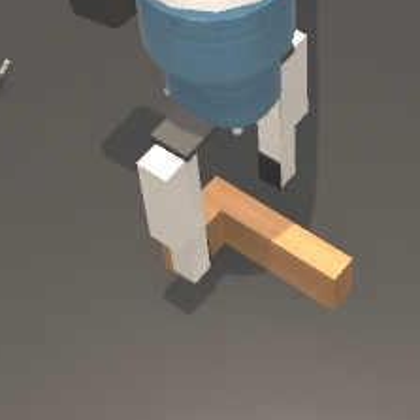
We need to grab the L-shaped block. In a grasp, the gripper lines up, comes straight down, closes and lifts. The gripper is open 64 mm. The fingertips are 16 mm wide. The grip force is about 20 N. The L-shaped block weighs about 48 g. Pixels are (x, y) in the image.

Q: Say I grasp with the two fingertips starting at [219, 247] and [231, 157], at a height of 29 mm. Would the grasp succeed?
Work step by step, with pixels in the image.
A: Way in: clear.
The fingers overlap it by 6 mm from their tips.
Width at the pads: 31 mm
Once gripped, the pads press on it about 15° from head-on.
Weight: about 48 g
Center of mass: [253, 241], 25 mm horizontally from the middle of where it's gripped
The pads can hold that.
Answer: Yes.
